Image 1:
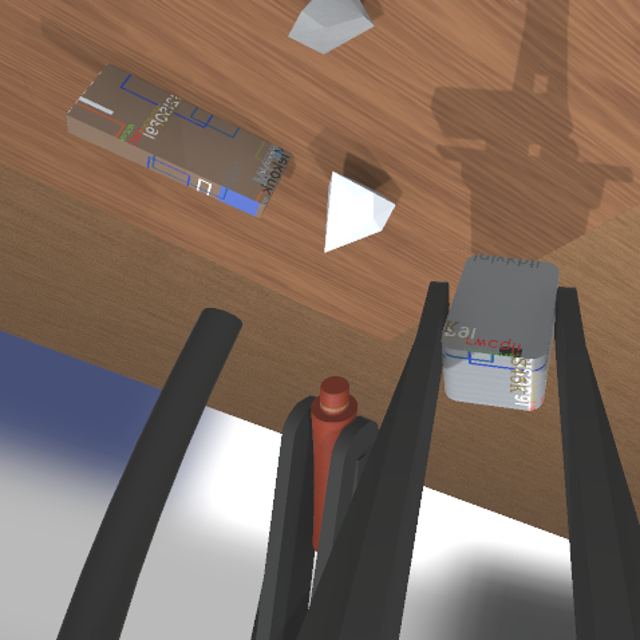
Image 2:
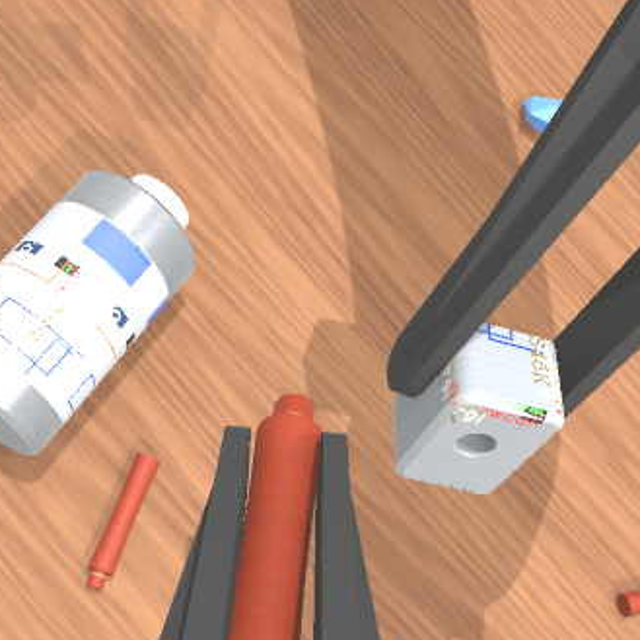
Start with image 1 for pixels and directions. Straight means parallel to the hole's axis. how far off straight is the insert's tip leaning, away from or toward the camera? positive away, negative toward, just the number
+7.6°
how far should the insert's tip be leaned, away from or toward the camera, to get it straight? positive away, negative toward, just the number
-7.6°
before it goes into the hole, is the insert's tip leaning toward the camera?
no
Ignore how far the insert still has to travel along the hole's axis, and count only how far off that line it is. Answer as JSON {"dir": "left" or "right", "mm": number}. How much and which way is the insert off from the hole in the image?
{"dir": "left", "mm": 34}
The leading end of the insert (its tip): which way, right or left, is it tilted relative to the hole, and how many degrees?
Right, 9.5°
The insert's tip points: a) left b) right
b
